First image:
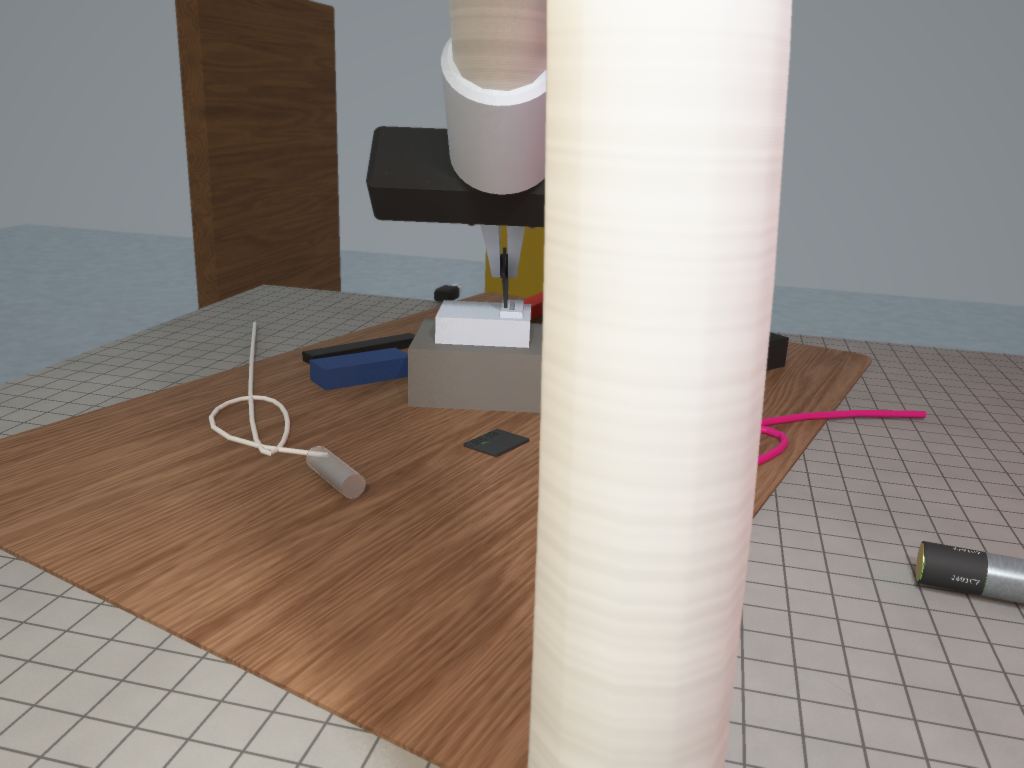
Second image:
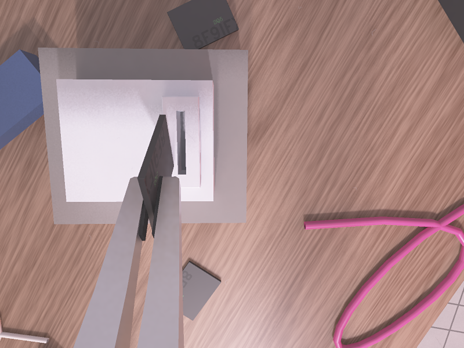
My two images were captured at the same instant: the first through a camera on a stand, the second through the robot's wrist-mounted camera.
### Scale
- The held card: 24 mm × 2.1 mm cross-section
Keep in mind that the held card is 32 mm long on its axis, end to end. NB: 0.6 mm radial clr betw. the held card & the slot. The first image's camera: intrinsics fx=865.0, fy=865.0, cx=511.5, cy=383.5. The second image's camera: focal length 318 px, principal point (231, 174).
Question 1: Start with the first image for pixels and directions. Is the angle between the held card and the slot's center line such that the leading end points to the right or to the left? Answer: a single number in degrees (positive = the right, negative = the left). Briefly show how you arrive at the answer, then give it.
Leading end at (506, 295)
30 mm back along its center line: (504, 262)
If it were straight, that would be at (508, 250)
The difference has a component of 3.4 px to the left
At about 1.54 px/mm, that's 3.4 / 1.54 = 2.2 mm
Its tail end leans asin(2.2 / 30) = 4° that way, so its leading end points to the right
So: 4

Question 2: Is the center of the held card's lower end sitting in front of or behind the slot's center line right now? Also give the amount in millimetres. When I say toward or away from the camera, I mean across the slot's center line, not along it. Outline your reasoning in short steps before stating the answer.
Leading end at (506, 295), slot at (512, 305)
Gap along the axis ≈ 6.8 mm
Pushed straight in, it lands at (506, 305)
Its miss has a component of 0.4 px away from the viewer
Scale that way ≈ 0.34 px/mm
Offset = 0.4 / 0.34 = 1.2 mm
So: Behind, 1.2 mm

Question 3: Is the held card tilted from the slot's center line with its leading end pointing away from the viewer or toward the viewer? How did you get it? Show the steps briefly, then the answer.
If it were straight, the held card would be seen about 78° from end-on
It's seen about 44° from end-on
Its tail end leans 78 - 44 = 34° toward the viewer, so its leading end points away from the viewer
So: Away

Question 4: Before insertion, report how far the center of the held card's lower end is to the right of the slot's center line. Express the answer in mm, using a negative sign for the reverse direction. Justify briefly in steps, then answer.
Leading end at (506, 295), slot at (512, 305)
Gap along the axis ≈ 6.8 mm
Pushed straight in, it lands at (506, 305)
Its miss has a component of 6.3 px to the left
Scale that way ≈ 1.5 px/mm
Offset = 6.3 / 1.5 = 4.2 mm
So: -4.2

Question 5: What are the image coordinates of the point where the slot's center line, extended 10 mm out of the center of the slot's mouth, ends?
(512, 291)

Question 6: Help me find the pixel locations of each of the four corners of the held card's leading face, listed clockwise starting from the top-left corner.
(505, 282), (508, 282), (507, 308), (504, 308)

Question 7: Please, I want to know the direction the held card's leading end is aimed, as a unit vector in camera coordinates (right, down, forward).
[0.05, 0.61, 0.79]

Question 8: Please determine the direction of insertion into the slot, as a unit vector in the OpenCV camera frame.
[-0.04, 0.95, 0.31]

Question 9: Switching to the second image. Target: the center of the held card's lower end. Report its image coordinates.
(167, 141)

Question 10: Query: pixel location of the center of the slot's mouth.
(181, 143)

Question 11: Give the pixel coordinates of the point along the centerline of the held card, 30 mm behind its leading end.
(150, 202)

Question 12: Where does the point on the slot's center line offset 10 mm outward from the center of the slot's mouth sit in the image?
(177, 145)

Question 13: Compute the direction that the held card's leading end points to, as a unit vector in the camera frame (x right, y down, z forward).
[0.03, -0.69, 0.72]

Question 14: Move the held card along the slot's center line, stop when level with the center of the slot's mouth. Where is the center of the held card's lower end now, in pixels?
(170, 140)
